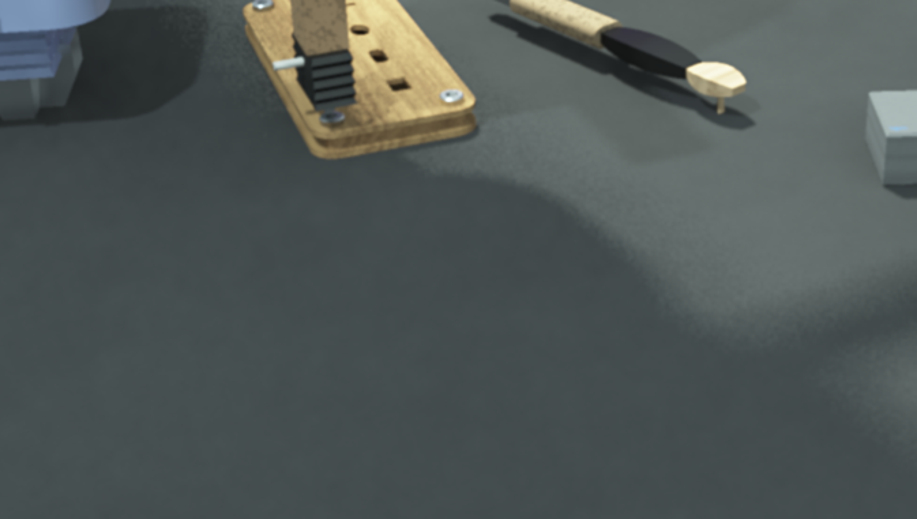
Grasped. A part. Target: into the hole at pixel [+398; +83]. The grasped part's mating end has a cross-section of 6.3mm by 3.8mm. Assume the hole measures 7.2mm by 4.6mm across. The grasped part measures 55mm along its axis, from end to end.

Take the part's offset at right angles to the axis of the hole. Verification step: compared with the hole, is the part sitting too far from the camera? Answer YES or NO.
NO
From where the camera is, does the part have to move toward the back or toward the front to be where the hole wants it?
back
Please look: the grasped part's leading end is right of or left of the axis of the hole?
Left
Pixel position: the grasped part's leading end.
(328, 111)
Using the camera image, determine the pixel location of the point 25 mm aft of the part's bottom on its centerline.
(318, 9)
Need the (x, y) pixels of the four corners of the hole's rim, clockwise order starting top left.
(385, 79), (403, 76), (412, 88), (393, 91)
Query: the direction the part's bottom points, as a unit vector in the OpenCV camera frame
[0.03, 0.87, 0.50]
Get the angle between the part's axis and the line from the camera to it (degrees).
64°
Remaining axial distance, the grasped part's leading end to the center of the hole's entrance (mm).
2.0 mm
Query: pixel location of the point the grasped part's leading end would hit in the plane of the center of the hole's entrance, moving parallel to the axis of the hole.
(328, 118)
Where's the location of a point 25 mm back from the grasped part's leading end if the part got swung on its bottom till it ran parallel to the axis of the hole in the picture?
(317, 8)
